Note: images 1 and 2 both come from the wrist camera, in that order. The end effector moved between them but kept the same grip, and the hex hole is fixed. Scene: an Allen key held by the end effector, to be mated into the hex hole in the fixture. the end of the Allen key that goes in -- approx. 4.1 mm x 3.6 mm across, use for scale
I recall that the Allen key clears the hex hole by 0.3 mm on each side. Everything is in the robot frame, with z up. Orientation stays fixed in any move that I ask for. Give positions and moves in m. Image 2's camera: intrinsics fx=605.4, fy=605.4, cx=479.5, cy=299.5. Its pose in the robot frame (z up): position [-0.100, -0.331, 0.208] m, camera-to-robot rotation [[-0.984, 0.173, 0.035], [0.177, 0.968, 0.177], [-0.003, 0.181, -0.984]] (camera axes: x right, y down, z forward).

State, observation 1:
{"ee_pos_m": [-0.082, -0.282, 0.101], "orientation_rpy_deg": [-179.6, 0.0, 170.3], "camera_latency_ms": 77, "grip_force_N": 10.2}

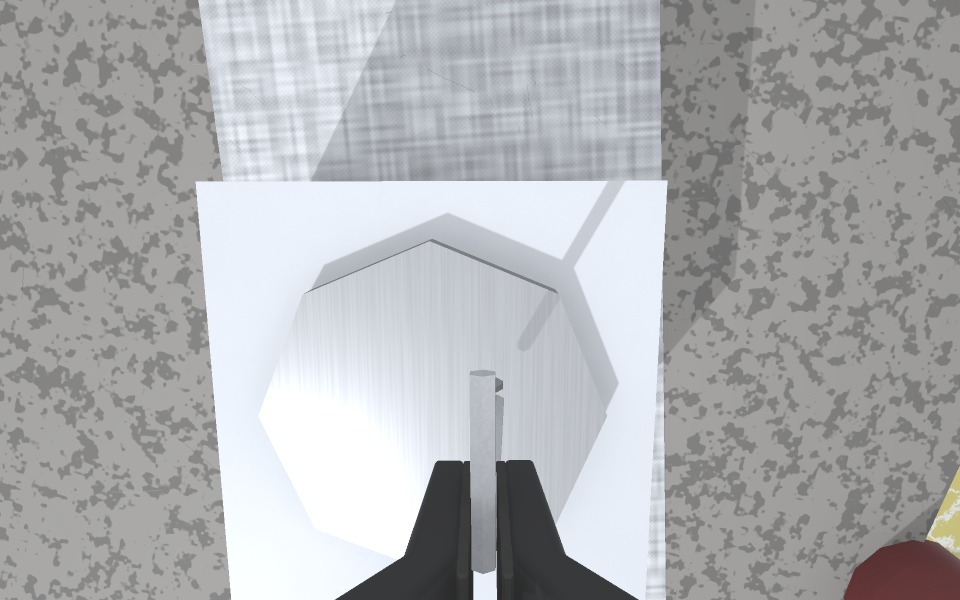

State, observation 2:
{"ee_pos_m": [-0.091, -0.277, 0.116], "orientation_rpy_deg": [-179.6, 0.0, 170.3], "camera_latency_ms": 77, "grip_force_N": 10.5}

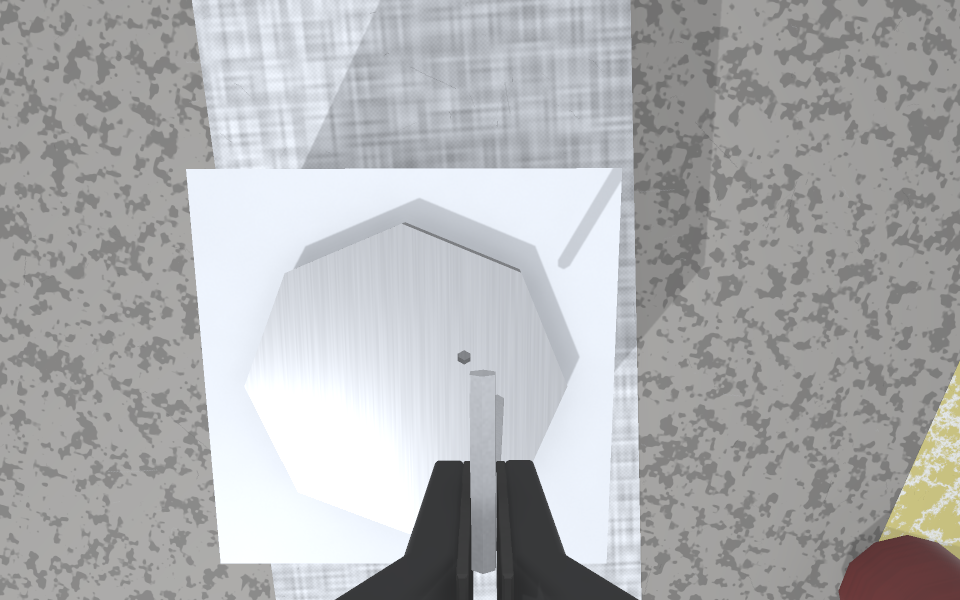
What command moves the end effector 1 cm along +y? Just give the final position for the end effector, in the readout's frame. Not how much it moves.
[-0.091, -0.267, 0.116]
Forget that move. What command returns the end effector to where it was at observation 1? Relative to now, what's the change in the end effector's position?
[0.009, -0.005, -0.015]
